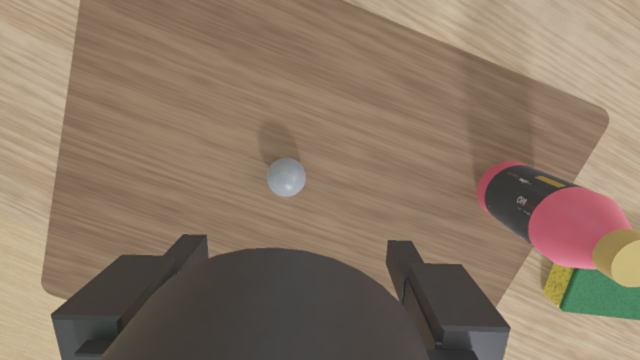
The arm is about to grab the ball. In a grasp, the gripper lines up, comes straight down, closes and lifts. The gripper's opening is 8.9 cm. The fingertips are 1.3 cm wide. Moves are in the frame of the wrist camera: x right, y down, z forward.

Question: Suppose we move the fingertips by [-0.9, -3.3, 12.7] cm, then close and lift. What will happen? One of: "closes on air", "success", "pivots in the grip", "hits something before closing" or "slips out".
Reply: success

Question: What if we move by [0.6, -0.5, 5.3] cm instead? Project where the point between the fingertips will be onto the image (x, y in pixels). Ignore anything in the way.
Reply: [311, 223]

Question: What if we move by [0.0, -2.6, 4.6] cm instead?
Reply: [302, 193]
